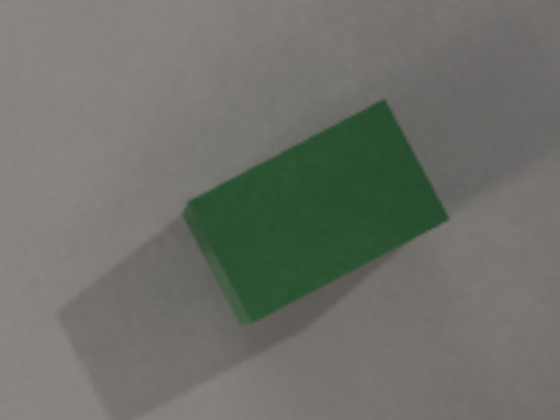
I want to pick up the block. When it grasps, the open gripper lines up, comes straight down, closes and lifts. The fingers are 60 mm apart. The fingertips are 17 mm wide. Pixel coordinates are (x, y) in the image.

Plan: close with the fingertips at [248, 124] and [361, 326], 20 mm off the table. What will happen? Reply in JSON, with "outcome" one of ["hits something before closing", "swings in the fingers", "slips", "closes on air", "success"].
{"outcome": "success"}
